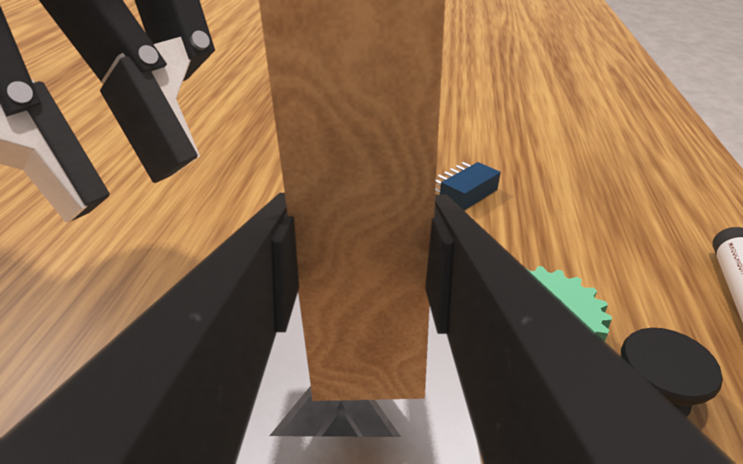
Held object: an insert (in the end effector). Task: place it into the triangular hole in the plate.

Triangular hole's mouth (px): [336, 404]
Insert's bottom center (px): [368, 374]
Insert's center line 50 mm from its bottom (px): [361, 186]
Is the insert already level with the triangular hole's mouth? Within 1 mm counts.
No
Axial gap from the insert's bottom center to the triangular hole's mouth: 11.7 mm
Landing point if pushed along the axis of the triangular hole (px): [367, 406]
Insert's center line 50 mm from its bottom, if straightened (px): [373, 185]
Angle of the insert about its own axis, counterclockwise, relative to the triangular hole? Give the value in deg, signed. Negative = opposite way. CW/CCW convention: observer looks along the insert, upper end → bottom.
0
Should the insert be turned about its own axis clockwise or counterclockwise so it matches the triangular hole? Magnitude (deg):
0°
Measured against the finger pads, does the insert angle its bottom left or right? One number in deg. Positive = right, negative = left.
2
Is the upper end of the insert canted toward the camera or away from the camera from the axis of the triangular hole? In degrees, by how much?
0°
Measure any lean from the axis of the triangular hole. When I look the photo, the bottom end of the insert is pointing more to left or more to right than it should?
right
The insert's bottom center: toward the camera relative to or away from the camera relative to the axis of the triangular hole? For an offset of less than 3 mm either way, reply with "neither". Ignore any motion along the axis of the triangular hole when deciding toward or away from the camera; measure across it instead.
neither
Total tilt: 2°
